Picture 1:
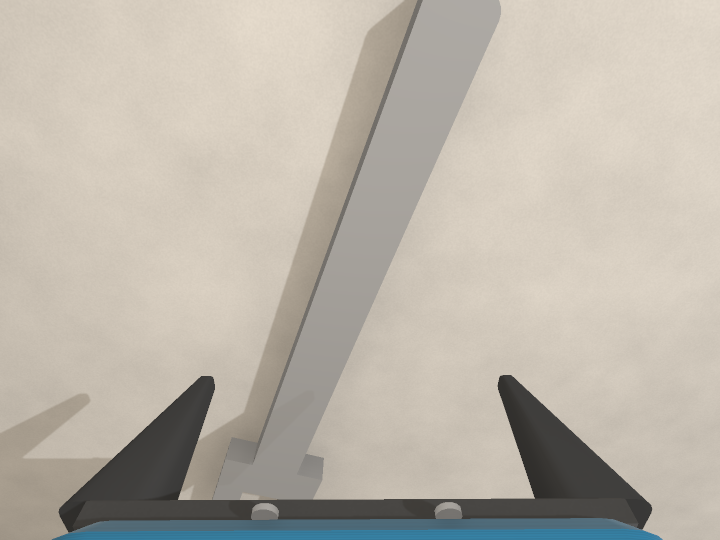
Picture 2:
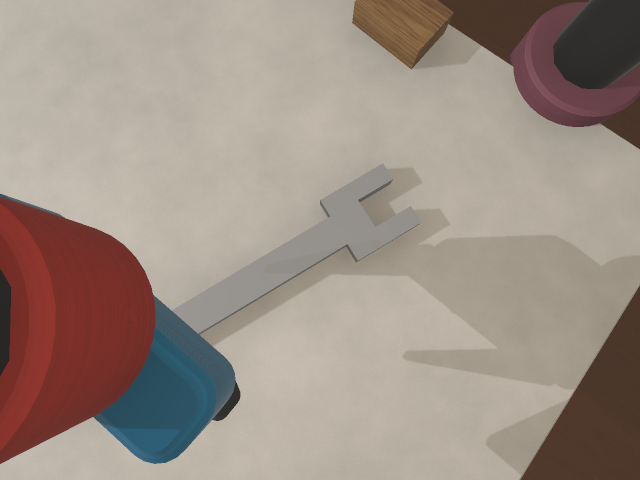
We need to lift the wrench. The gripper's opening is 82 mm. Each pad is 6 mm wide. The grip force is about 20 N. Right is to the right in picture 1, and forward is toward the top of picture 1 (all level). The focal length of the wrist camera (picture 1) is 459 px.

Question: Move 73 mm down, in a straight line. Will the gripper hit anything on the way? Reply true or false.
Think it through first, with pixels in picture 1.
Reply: Path of the gripper's tip: [356, 381] to [356, 260]
Height above the table: 61 mm to -12 mm
After 62 mm, a finger hits the table at [247, 270].
Answer: true

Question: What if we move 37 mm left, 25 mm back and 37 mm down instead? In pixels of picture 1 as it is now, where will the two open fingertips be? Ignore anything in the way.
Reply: [154, 361] and [367, 360]

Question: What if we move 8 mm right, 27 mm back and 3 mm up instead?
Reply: [250, 453] and [513, 452]

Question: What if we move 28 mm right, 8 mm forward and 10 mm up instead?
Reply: [307, 386] and [621, 385]

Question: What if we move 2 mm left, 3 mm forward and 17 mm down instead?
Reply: [222, 336] and [480, 336]

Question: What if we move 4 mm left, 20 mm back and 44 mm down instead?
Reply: [241, 340] and [449, 340]

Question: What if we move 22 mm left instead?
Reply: [139, 381] and [424, 380]

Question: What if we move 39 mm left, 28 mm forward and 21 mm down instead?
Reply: [89, 262] and [364, 262]
